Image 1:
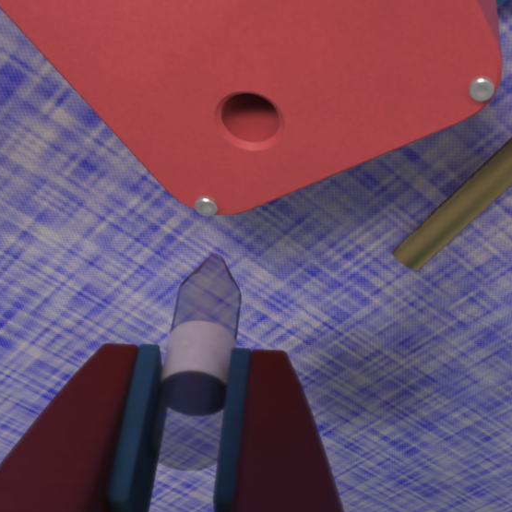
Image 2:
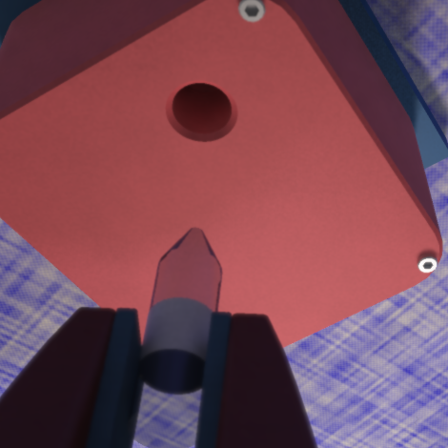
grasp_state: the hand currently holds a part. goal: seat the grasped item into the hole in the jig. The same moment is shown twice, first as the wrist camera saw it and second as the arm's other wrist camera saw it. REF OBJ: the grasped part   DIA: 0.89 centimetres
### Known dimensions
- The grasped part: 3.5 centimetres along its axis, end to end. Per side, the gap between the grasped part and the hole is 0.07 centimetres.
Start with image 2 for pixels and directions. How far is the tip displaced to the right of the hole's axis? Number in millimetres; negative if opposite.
0.2
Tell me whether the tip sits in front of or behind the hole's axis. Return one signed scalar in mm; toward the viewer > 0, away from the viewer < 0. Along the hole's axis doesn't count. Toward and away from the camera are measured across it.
0.6
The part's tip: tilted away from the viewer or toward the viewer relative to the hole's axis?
toward
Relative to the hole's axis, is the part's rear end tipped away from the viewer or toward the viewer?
away
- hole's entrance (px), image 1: [249, 121]
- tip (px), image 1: [215, 259]
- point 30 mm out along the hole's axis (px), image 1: [222, 235]
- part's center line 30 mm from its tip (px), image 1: [191, 414]
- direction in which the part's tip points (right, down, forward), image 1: [-0.07, -0.71, 0.70]
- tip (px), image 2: [196, 233]
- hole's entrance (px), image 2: [201, 111]
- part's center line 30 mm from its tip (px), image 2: [171, 393]
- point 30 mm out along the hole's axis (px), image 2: [195, 216]
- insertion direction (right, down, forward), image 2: [-0.14, -0.68, 0.72]
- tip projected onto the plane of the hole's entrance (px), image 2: [203, 108]
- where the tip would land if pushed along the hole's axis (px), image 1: [248, 124]
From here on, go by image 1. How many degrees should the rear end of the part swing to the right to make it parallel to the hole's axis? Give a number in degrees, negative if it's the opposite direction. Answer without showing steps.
-3
